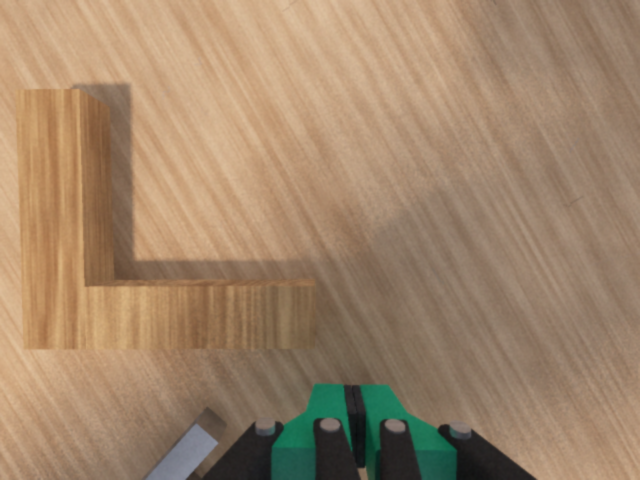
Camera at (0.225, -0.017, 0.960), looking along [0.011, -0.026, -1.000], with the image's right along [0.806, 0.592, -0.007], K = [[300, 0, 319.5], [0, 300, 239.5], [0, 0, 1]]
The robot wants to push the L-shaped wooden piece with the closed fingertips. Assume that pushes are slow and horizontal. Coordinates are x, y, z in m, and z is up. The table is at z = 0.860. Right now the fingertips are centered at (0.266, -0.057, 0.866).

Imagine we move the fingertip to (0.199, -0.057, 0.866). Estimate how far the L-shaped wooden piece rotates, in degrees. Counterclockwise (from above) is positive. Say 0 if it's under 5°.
14
